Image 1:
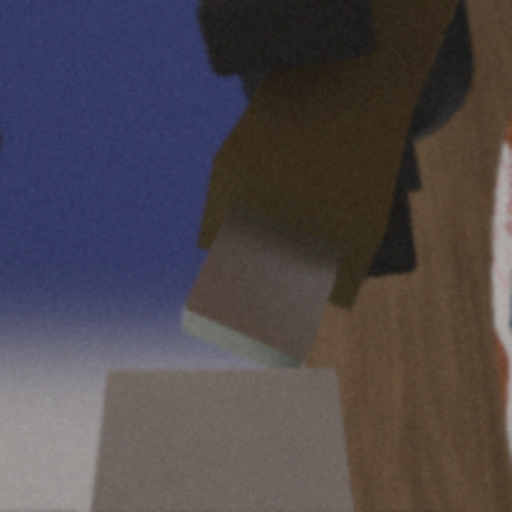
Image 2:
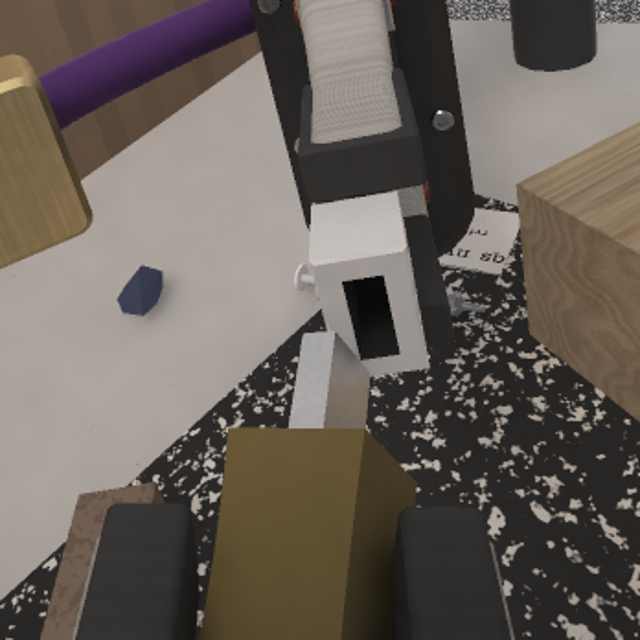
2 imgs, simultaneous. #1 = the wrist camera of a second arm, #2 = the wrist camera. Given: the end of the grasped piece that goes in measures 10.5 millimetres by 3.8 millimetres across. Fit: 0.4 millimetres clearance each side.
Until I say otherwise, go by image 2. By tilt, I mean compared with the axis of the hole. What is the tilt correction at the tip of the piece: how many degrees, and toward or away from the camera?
24° away from the camera

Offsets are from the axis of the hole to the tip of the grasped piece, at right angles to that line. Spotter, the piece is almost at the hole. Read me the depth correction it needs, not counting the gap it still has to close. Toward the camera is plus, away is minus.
+2.1 mm

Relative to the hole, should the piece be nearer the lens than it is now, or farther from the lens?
Nearer

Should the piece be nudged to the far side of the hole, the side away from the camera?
No

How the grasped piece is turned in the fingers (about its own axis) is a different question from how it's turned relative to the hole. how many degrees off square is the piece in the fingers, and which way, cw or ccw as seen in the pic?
25° ccw

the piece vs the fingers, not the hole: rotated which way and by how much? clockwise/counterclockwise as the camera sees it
counterclockwise, 25°

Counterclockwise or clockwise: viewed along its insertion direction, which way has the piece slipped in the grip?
It has slipped counterclockwise in the grip.

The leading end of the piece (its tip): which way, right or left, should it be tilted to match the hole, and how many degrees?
Left, 9°

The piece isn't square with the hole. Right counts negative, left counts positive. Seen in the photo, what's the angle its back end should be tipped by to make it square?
-9°

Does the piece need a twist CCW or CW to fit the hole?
It needs a 10° twist CW.

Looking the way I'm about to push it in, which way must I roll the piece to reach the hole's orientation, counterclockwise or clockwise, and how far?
Clockwise, 10°.

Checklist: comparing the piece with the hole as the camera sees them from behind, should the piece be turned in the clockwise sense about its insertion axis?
Yes

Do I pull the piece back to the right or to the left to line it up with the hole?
right

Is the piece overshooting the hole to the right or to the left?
left
